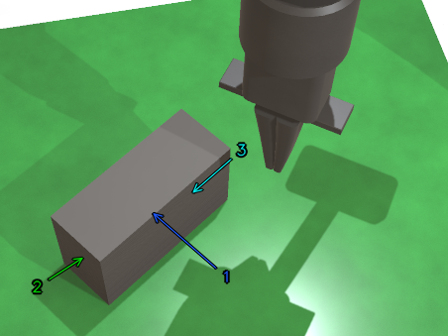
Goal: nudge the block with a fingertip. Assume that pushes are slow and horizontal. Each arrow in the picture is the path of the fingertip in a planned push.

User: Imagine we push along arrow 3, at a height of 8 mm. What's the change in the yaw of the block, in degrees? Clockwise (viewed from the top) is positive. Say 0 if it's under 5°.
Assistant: 0
